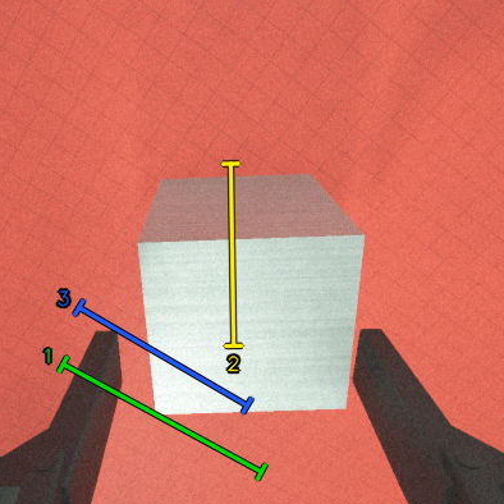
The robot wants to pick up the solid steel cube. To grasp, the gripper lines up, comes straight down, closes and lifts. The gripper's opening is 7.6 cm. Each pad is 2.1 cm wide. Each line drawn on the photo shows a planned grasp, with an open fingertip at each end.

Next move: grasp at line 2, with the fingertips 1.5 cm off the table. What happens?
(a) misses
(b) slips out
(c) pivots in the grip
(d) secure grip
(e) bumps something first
d
